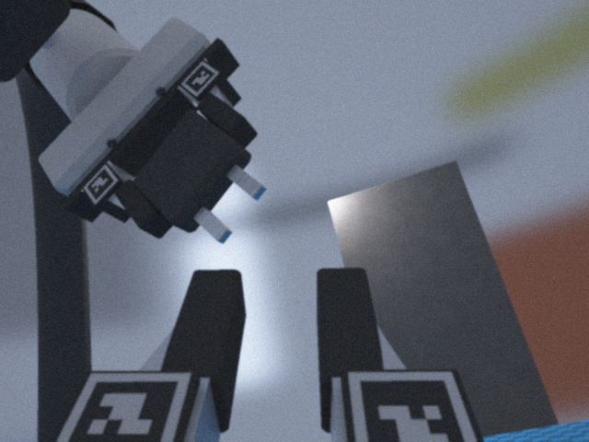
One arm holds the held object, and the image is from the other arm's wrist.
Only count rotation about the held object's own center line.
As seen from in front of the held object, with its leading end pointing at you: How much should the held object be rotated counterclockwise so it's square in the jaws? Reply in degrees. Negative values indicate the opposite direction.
-4
